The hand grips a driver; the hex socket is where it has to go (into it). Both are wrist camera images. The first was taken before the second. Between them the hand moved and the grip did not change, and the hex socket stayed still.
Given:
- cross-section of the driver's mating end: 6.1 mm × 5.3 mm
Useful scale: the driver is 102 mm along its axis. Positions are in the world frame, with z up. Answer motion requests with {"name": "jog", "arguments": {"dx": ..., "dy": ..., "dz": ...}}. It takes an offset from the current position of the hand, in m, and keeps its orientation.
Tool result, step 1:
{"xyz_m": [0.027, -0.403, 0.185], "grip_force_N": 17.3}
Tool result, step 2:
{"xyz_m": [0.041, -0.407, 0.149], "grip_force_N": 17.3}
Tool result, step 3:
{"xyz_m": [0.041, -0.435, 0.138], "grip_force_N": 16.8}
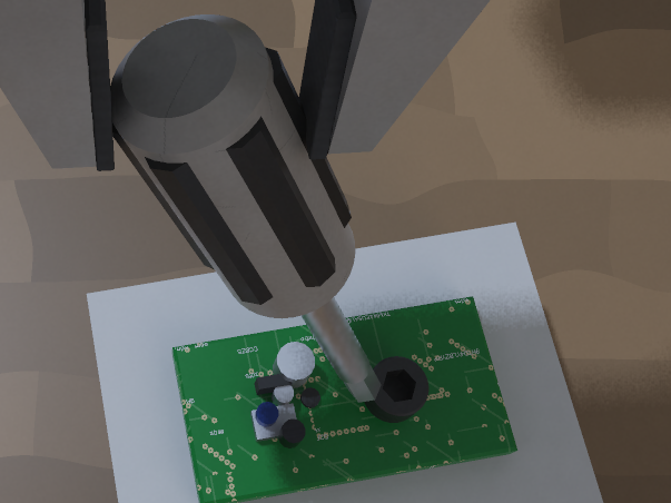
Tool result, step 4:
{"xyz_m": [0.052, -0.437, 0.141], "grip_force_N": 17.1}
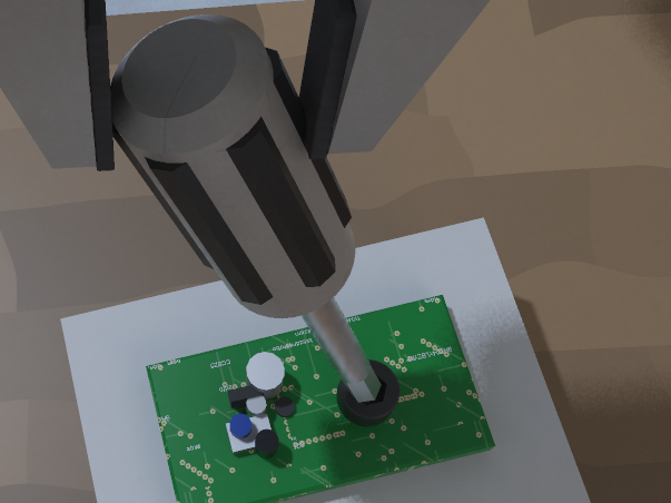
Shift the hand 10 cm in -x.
{"name": "jog", "arguments": {"dx": -0.100, "dy": 0.000, "dz": 0.000}}

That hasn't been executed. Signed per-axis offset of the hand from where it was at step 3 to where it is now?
[0.011, -0.002, 0.003]
